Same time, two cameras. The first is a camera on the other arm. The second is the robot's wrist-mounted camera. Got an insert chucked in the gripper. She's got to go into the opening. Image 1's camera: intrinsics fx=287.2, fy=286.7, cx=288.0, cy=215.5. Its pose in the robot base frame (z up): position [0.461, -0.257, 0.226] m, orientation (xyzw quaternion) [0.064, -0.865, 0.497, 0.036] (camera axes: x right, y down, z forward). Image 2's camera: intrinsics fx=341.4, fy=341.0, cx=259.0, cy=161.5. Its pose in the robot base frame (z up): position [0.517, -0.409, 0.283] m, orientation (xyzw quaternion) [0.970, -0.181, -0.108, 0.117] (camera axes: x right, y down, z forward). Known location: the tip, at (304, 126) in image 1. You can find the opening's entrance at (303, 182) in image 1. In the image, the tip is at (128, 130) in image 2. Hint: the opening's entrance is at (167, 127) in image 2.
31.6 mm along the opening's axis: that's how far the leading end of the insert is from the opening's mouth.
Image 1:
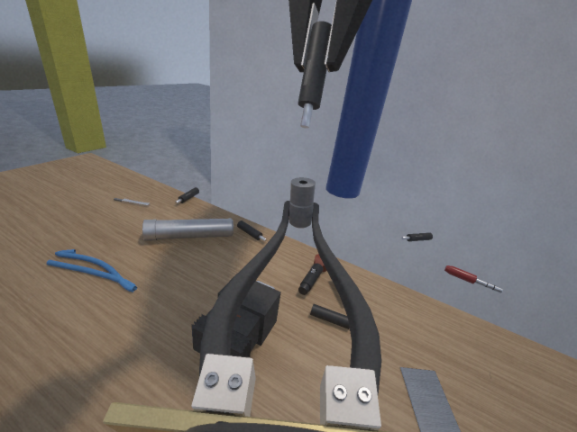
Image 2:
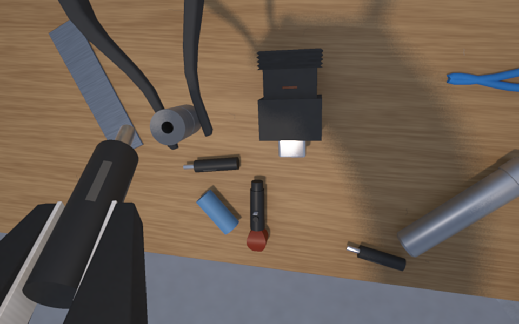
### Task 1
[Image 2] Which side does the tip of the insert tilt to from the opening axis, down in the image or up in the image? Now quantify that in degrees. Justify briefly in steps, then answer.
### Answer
Tip at (128, 130)
30 mm back along its center line: (92, 211)
If it were straight, that would be at (61, 151)
The difference has a component of 69.2 px down in the image
At about 4.61 px/mm, that's 69.2 / 4.61 = 15.0 mm
Its rear end leans asin(15.0 / 30) = 30° that way, so its tip points up in the image
Answer: up, 30 degrees

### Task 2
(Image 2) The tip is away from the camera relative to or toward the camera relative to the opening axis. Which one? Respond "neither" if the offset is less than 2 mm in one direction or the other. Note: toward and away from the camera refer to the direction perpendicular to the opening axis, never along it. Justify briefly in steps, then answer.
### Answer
Image 2: tip at (128, 130), opening at (167, 127)
Image 1: tip at (304, 126), opening at (303, 182)
Let g be the gap along the axis, d the offset away from image 2's camera, and s the offset downward in image 2
s ≈ -3.4 mm
In image 2 it looks 10.6 mm out along the axis: 0.37 g + 0.93 d + 0.03 s = 10.6
In image 1 it looks 27.7 mm out along the axis: 0.92 g - 0.02 d + 0.4 s = 27.7
Solving: g = 31.6 mm, d = -1.1 mm
Answer: neither
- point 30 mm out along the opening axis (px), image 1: (307, 128)
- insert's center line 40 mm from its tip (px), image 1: (319, 48)
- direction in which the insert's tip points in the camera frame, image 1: [-0.18, 0.98, 0.01]
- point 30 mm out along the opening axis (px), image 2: (132, 141)
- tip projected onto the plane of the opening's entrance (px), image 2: (166, 118)
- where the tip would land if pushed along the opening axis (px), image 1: (300, 184)
